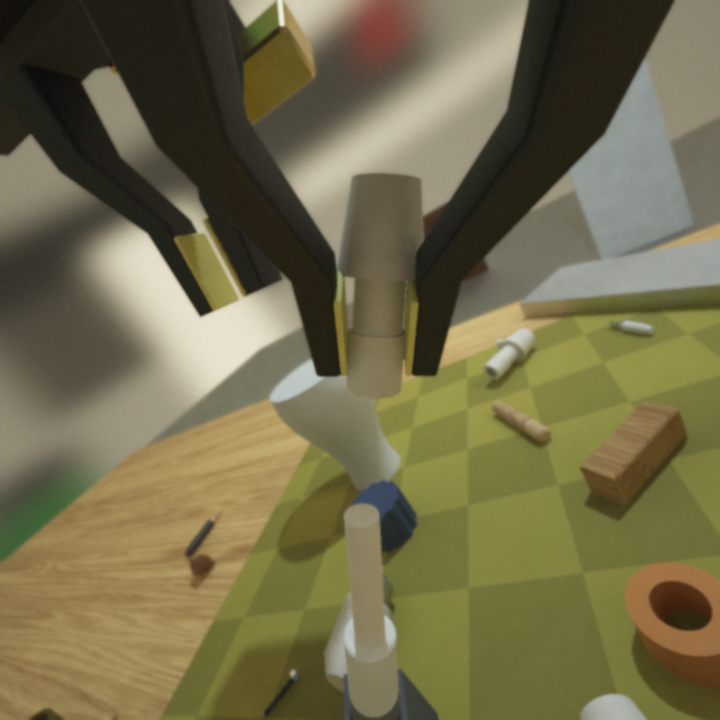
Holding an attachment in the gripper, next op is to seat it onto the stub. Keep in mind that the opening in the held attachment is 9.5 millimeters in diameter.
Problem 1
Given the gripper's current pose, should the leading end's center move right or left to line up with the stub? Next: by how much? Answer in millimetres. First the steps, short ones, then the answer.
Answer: Leading end at [373, 388], stub at [361, 515]
Gap along the axis ≈ 30.5 mm
Pushed straight on, it lands at [378, 486]
Its miss has a component of 18.8 px right
Scale that way ≈ 3.64 px/mm
Offset = 18.8 / 3.64 = 5.2 mm
=> 5.2 mm left

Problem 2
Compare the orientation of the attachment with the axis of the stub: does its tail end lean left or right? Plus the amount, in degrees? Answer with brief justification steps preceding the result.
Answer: Leading end at [373, 388]
50 mm back along its center line: [386, 182]
If it were straight, that would be at [362, 182]
The difference has a component of 23.3 px right
At about 4.43 px/mm, that's 23.3 / 4.43 = 5.3 mm
Its tail end leans asin(5.3 / 50) = 6° that way, so its leading end points left
=> 6° right

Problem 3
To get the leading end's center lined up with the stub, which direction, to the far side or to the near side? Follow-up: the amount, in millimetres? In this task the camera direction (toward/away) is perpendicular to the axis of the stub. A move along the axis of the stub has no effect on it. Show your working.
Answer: Leading end at [373, 388], stub at [361, 515]
Gap along the axis ≈ 30.5 mm
Pushed straight on, it lands at [378, 486]
Its miss has a component of 27.9 px to the far side
Scale that way ≈ 2.37 px/mm
Offset = 27.9 / 2.37 = 11.8 mm
=> 11.8 mm to the near side
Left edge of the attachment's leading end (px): [346, 387]
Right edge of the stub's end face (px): [379, 514]
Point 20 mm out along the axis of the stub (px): [356, 447]
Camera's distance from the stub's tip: 10.8 cm
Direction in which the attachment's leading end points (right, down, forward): [-0.05, 0.95, 0.30]
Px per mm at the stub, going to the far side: 2.6
